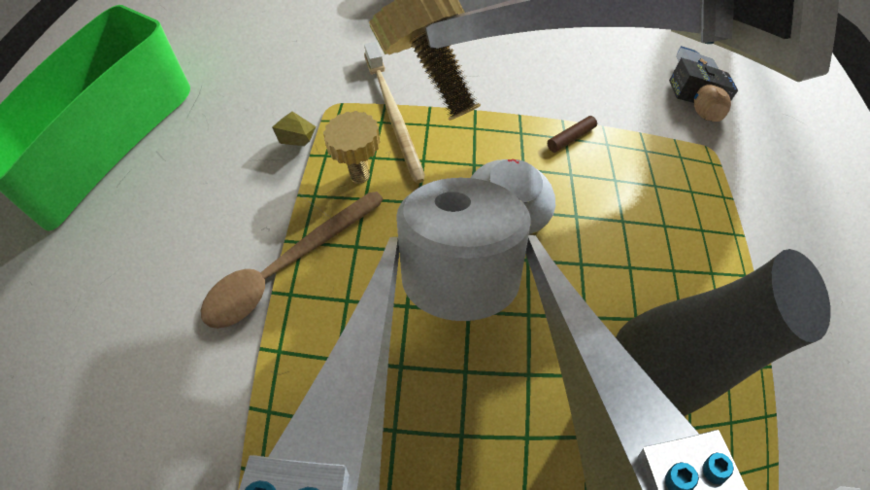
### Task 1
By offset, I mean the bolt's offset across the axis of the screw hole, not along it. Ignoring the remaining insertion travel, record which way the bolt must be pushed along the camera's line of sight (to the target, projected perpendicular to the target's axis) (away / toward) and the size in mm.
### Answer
Toward, 3.0 mm

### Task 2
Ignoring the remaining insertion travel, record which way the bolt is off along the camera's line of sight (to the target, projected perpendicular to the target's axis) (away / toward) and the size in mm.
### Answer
Away, 3.0 mm

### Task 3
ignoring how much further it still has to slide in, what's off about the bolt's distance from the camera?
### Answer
it's too far

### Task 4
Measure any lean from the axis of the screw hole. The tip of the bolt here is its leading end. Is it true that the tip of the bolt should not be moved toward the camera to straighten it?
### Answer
Yes

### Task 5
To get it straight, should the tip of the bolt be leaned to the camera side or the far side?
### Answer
Lean it 18° to the far side.

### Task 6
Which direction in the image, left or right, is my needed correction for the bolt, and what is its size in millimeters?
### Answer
Left, 3.4 mm

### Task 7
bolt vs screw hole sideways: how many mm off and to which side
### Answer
3.4 mm, right

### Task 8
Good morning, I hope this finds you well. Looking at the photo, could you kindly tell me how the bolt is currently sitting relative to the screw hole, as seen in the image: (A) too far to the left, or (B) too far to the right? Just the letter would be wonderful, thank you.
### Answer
B

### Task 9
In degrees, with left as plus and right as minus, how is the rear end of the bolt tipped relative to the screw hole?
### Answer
+27°
